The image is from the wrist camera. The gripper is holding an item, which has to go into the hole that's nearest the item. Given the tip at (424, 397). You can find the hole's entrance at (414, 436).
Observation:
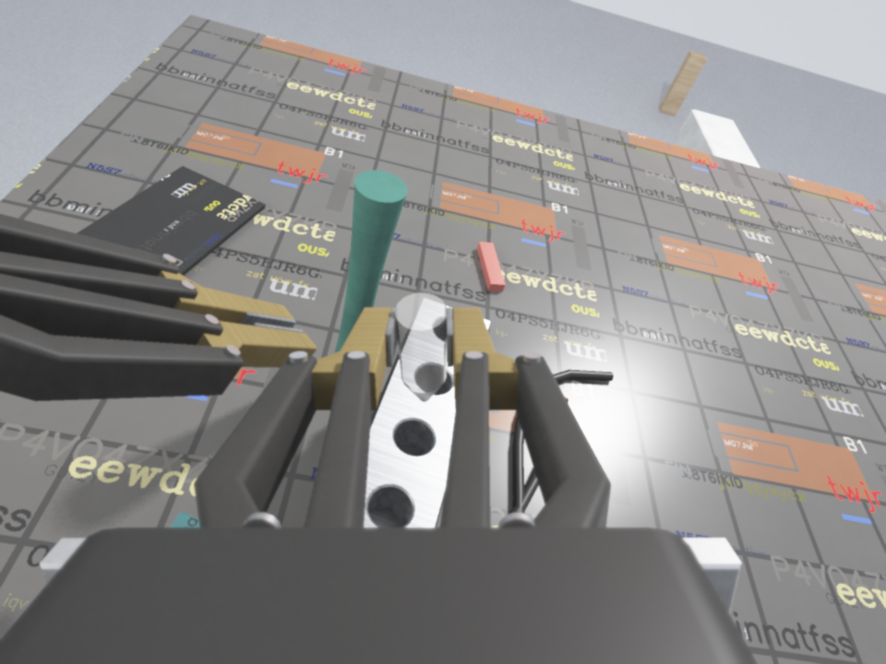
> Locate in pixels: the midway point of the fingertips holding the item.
(422, 322)
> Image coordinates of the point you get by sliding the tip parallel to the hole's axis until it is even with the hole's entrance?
(409, 439)
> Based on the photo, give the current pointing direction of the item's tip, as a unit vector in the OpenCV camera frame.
[0.00, 0.66, 0.75]
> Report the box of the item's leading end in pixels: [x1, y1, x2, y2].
[419, 393, 429, 402]
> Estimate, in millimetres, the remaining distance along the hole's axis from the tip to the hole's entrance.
31.2 mm
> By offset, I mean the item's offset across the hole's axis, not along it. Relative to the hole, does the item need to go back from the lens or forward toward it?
Back from the lens, 2.1 mm.
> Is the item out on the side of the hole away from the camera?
No
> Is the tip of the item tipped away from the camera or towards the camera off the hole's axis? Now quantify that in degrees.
away, 4°
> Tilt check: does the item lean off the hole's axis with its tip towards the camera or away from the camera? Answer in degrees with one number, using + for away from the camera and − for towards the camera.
4
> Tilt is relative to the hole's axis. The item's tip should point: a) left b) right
a
